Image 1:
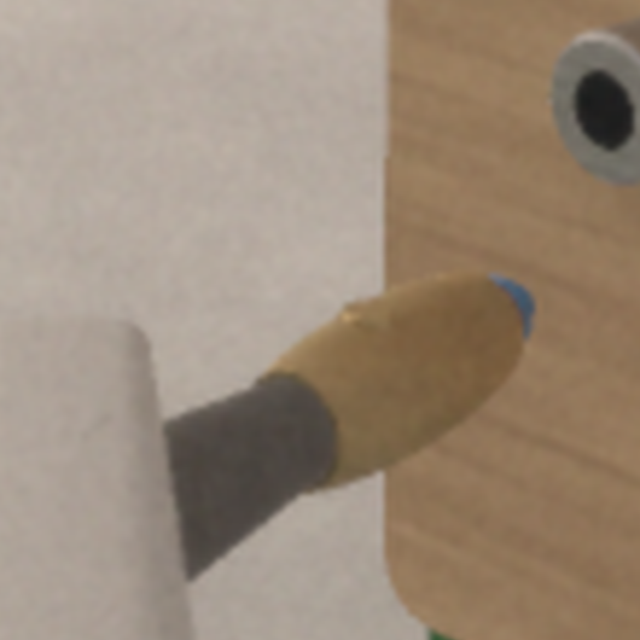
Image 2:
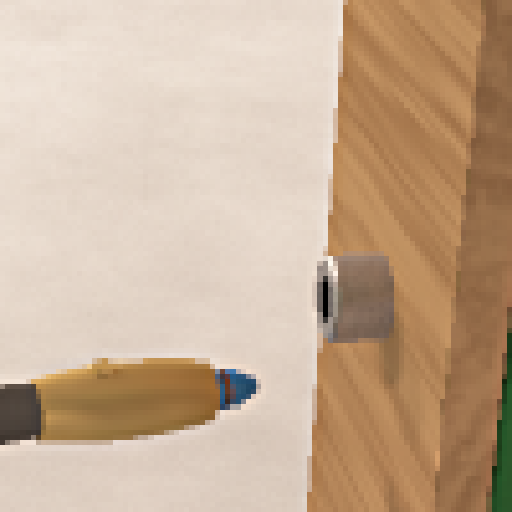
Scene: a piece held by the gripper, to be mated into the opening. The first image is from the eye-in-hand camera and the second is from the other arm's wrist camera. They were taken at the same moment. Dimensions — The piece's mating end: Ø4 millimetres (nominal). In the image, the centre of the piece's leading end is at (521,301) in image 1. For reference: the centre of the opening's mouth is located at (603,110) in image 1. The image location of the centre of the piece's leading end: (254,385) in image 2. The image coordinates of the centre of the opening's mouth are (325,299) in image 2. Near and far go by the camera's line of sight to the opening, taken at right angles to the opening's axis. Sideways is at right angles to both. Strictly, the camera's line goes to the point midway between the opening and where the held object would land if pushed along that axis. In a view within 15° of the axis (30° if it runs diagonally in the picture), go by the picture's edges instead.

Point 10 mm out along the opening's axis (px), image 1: (491,147)
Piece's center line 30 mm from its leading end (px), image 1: (215,475)
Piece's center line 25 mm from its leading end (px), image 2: (17,413)
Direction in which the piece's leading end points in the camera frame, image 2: [0.92, -0.10, 0.38]
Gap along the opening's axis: 6.5 mm
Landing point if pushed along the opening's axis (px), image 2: (316,382)
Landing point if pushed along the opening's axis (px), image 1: (594,273)

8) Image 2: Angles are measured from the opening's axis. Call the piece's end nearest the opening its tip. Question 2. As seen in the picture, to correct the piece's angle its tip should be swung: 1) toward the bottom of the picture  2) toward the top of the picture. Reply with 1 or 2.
1

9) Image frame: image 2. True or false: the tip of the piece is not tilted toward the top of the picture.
False

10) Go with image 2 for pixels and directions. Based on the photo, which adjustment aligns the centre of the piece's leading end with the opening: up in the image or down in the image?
Up

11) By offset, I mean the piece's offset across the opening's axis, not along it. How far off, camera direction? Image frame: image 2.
4.8 mm too far from the camera.

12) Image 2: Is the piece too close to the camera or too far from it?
Too far

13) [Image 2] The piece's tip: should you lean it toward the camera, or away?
toward

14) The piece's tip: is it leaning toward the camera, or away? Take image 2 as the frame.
away

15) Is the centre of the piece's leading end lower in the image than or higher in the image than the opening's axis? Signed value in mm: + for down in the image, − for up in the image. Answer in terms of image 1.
+8.1

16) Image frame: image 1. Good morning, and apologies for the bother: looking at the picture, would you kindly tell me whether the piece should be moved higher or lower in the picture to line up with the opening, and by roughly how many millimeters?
Higher, by 8.1 mm

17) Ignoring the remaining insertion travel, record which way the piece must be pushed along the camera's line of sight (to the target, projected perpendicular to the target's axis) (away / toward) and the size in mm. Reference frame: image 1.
Toward, 5.3 mm

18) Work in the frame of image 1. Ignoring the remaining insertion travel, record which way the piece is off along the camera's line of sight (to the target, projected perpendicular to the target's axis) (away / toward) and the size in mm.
Away, 5.3 mm
